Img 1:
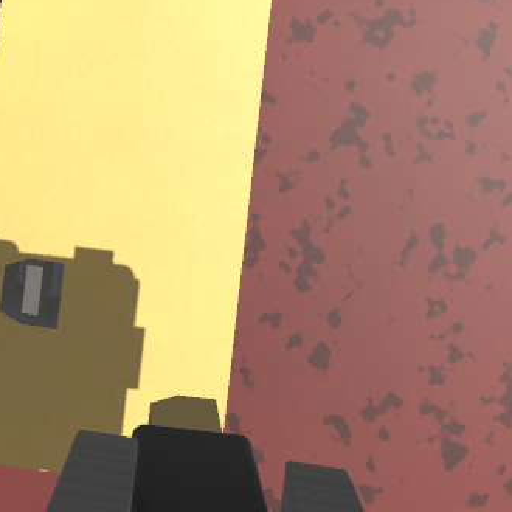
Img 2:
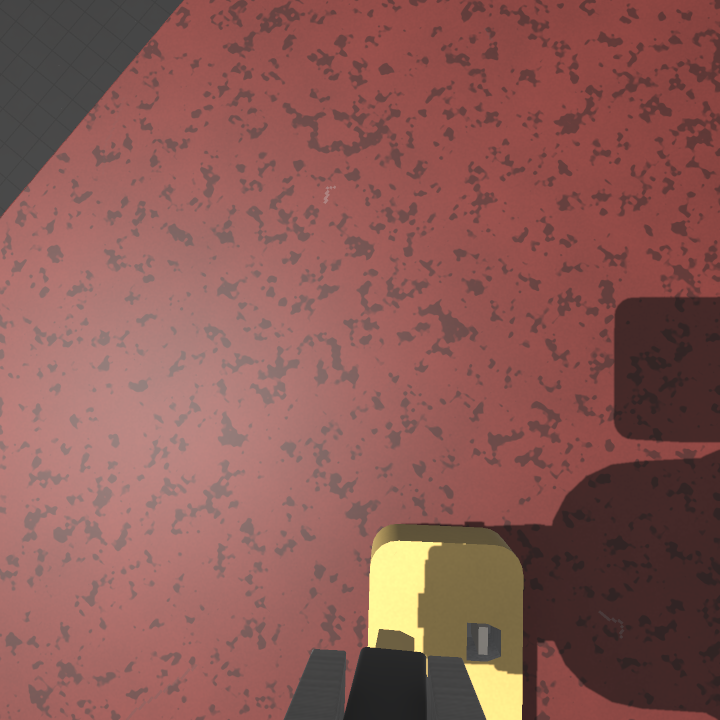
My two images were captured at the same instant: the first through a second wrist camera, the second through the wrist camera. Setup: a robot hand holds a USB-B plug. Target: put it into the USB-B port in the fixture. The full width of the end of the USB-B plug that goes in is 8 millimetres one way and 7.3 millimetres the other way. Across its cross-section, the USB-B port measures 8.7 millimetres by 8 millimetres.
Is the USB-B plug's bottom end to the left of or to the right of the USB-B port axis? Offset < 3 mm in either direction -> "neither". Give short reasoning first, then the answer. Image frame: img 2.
Tip at x=396, y=650, USB-B port at x=483, y=642
Gap along the axis ≈ 18.8 mm
Pushed straight in, it lands at x=394, y=610
Its miss has a component of 79.9 px left
Scale that way ≈ 4.17 px/mm
Offset = 79.9 / 4.17 = 19.2 mm
So: Left

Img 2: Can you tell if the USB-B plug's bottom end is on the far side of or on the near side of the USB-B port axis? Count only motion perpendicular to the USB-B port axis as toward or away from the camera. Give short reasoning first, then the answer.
Img 2: tip at x=396, y=650, USB-B port at x=483, y=642
Img 1: tip at x=179, y=430, USB-B port at x=31, y=292
Let g be the gap along the axis, d the offset away from img 2's camera, and s the offset to the right in img 2
s ≈ -19.2 mm
In img 2 it looks -4.1 mm out along the axis: 0.45 g + 0.88 d + 0.14 s = -4.1
In img 1 it looks 4.7 mm out along the axis: 0.36 g - 0.76 d + 0.55 s = 4.7
Solving: g = 18.8 mm, d = -11.2 mm
So: Near side

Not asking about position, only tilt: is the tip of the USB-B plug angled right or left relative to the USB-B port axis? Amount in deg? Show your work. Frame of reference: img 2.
Tip at x=396, y=650
20 mm back along its center line: x=389, y=710
If it were straight, that would be at x=398, y=710
The difference has a component of 8.8 px left
At about 6.02 px/mm, that's 8.8 / 6.02 = 1.5 mm
Its back end leans asin(1.5 / 20) = 4° that way, so its tip points right
So: 4 degrees right
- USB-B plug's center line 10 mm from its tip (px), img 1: x=184, y=479
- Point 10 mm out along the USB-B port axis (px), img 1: x=16, y=319
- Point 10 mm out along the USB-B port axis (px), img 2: x=492, y=664
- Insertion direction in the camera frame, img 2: [0.05, 0.07, 1.00]
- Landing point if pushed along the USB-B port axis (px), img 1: x=183, y=361
